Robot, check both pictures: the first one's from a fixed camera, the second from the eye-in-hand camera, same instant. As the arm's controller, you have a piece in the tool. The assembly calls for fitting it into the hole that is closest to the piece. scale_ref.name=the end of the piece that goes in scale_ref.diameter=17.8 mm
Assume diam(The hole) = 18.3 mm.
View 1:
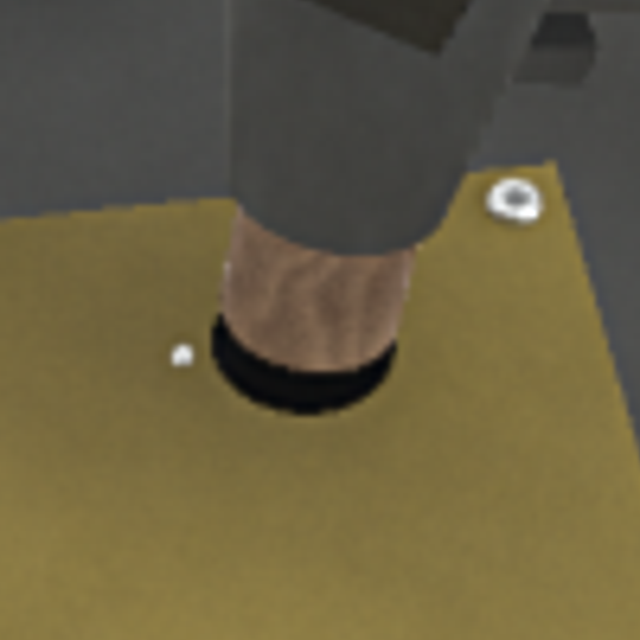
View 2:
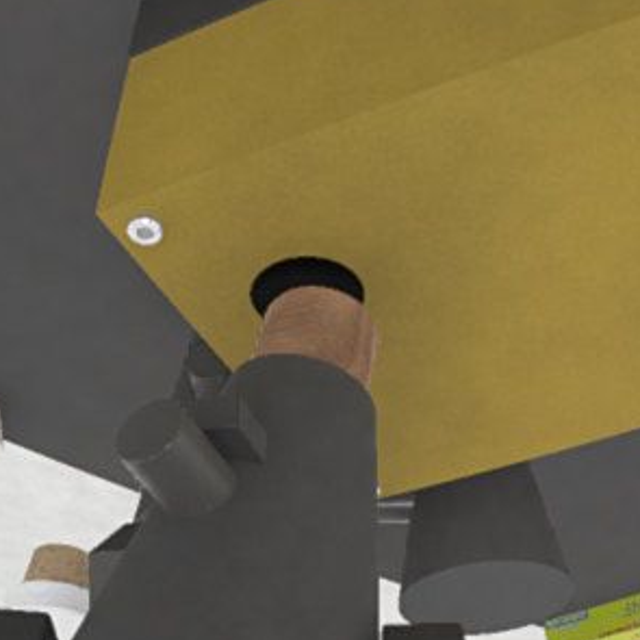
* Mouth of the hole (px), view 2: (307, 295)
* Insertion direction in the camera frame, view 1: [-0.14, 0.78, 0.61]
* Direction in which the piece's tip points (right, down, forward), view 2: [0.16, -0.66, 0.73]
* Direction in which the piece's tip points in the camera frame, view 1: [-0.23, 0.87, 0.44]
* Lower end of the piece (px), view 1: (307, 315)
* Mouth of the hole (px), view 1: (303, 344)

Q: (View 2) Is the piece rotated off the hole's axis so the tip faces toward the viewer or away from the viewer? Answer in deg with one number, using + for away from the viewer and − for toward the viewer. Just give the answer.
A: 3.3

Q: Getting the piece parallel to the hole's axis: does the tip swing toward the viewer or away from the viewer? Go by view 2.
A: Toward

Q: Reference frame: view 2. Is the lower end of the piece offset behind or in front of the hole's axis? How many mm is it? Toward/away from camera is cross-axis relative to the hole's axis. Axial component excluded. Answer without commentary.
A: 0.6 mm in front
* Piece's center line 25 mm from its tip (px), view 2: (287, 455)
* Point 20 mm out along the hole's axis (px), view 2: (307, 397)
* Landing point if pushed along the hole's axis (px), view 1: (302, 362)
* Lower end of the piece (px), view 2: (322, 326)
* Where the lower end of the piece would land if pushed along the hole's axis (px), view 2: (322, 293)
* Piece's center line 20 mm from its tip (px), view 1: (344, 151)

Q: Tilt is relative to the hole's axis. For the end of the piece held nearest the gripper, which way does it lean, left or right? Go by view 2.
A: left

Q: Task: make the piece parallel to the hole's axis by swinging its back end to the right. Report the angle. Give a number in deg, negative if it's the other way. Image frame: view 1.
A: -5.3

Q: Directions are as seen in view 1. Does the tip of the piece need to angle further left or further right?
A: Further right
